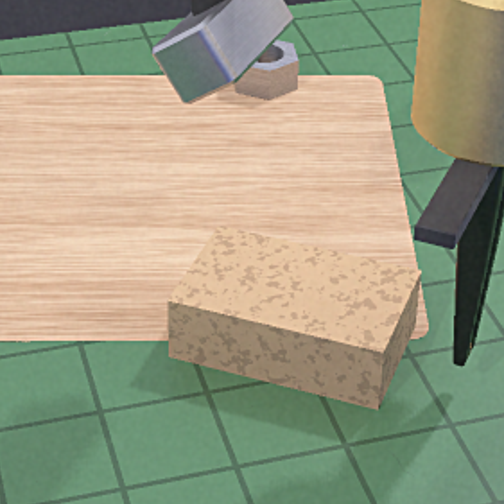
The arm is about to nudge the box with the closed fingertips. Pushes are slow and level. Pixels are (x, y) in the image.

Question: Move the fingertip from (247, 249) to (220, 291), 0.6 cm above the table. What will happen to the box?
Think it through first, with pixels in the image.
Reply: In the image, it goes mostly down.
The center of mass is at (295, 313). Projected to the push's height, it's at (294, 329).
The push's line passes left of the center of mass.
Pushing down, left of the center of mass, turns it counterclockwise.
Answer: It slides, and turns counterclockwise by about 20° (seen from above).
